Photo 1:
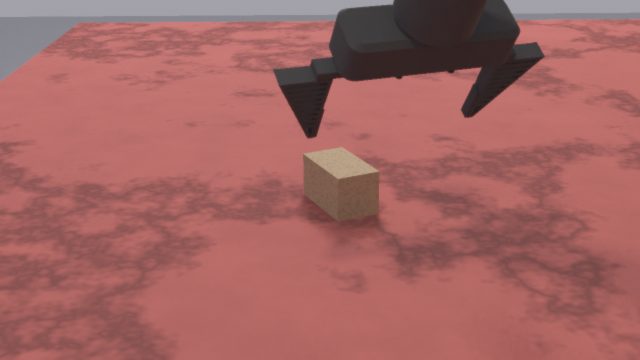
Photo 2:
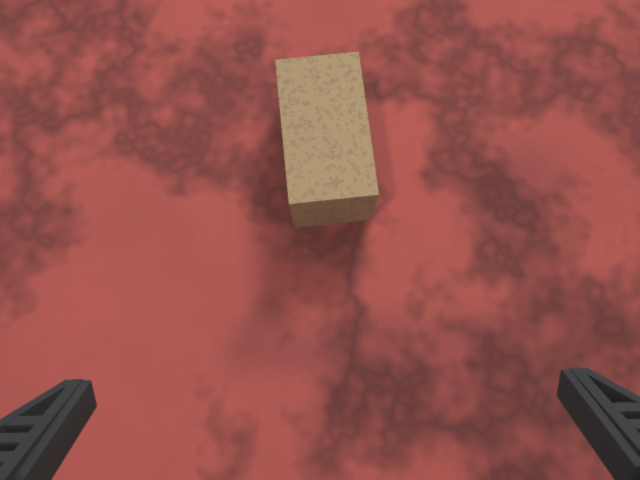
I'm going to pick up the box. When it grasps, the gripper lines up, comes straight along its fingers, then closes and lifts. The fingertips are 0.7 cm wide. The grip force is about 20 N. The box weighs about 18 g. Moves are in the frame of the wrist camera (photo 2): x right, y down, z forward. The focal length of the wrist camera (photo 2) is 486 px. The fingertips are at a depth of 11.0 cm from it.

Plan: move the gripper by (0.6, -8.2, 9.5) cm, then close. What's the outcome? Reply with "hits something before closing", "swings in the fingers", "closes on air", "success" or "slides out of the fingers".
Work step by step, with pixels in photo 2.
Open fingertips: (212, 128) and (461, 121)
Their height above the table: 2.0 cm
Way in: clear.
The fingers overlap it by 1.9 cm from their tips.
Width at the pads: 3.4 cm
Once gripped, the pads press on it head-on.
Weight: about 18 g
Center of mass: (325, 143)
The pads can hold that.
Answer: success
